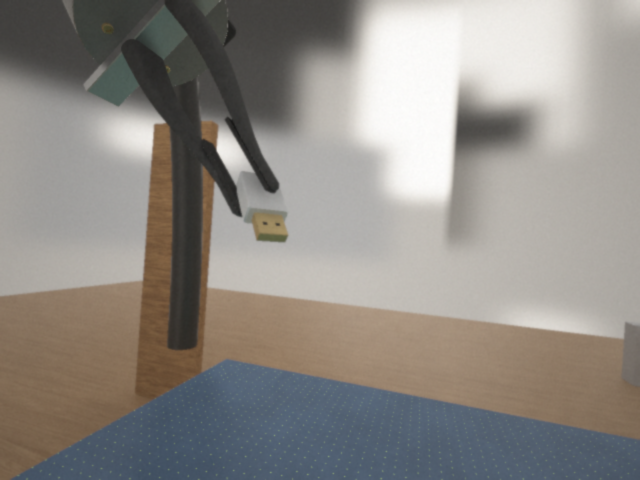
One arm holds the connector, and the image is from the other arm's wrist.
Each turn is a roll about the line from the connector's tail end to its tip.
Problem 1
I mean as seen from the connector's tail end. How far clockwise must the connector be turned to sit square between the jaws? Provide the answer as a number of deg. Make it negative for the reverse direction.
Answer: -32
